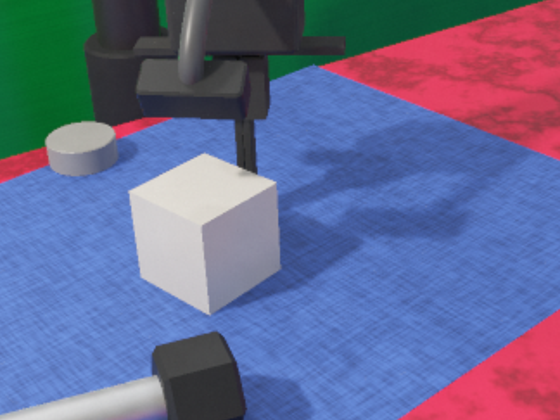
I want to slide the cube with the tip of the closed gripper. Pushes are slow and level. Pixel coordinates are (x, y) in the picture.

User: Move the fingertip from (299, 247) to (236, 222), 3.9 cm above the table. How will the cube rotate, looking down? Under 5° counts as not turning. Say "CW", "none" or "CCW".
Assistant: CCW
